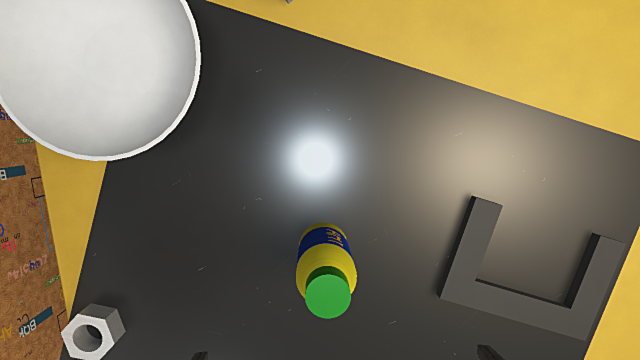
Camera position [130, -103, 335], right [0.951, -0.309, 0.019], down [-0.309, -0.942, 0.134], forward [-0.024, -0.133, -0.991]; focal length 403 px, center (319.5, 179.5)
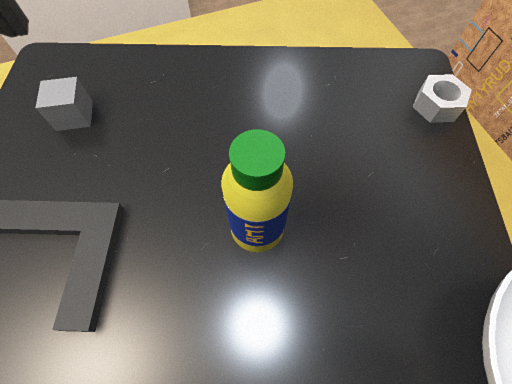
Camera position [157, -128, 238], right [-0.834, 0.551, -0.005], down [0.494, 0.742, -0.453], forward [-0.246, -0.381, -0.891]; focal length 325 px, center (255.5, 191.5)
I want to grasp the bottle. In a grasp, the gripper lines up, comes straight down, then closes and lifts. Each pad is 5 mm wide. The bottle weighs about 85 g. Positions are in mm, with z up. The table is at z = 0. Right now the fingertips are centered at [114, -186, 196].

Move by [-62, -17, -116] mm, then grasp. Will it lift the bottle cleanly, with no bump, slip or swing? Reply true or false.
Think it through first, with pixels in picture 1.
Open fingertips: [174, 307] and [324, 304]
Their height above the table: 80 mm
Way in: a finger hits the bottle at [329, 318].
Answer: false
